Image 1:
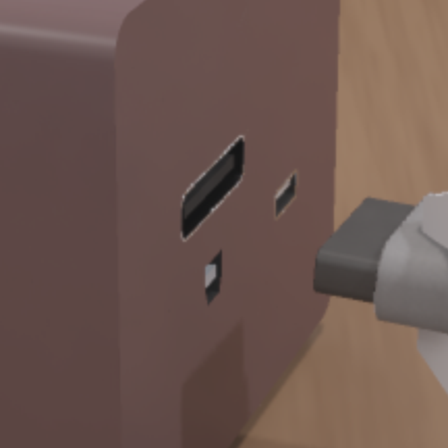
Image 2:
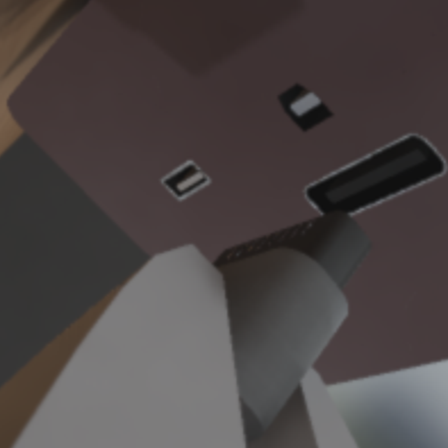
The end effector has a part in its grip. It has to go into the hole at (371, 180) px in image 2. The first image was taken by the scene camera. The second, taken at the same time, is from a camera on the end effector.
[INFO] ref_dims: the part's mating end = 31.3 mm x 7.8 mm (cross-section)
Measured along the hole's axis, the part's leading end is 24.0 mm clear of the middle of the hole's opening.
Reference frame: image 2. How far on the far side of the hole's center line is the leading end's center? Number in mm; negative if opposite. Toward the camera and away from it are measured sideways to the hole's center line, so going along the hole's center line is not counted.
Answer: -5

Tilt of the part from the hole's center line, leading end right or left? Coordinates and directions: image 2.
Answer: right

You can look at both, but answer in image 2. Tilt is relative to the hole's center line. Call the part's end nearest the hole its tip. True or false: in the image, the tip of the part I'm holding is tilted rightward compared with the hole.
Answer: True

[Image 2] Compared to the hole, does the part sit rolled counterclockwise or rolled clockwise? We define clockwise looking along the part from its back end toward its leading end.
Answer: clockwise

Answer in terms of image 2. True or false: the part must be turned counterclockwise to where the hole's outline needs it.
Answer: True

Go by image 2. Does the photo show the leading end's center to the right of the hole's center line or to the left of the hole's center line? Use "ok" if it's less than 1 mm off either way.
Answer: left
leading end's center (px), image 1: x=341, y=242
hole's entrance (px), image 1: x=213, y=186
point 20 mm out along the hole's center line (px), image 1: x=325, y=202
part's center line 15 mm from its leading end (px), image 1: x=426, y=259
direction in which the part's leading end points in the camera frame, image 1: [-0.95, -0.19, 0.25]
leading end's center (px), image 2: x=292, y=249
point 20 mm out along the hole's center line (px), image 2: x=316, y=261
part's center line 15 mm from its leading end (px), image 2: x=238, y=318
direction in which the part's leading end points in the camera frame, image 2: [0.54, -0.62, 0.57]
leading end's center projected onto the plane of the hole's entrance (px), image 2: x=361, y=151
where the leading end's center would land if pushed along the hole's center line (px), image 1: x=207, y=223

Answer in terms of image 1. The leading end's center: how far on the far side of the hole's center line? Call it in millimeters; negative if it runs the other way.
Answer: -1

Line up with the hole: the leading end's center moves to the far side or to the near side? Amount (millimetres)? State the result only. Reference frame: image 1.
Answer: far side, 1 mm

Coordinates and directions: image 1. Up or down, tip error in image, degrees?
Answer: Up 2°

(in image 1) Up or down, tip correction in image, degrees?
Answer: Down 2°
